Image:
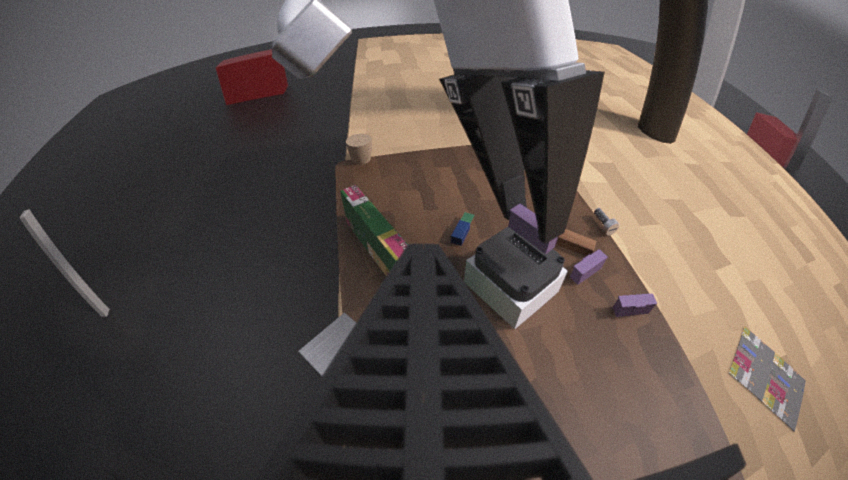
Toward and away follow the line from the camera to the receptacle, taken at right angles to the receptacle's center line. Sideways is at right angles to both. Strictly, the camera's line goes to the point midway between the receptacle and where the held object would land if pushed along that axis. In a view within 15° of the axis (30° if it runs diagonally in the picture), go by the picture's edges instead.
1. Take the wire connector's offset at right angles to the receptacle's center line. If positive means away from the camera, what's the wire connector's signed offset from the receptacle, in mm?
-12.4 mm

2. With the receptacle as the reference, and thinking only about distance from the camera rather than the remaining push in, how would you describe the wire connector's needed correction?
Further from the camera

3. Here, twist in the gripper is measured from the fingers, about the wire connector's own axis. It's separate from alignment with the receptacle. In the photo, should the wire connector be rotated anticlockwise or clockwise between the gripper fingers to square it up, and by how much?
It should be rotated 13.5° clockwise between the fingers.

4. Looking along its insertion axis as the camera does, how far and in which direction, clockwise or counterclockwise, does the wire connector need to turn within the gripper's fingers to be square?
It needs to turn 13.5° clockwise in the fingers.

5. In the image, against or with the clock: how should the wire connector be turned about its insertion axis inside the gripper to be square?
with the clock
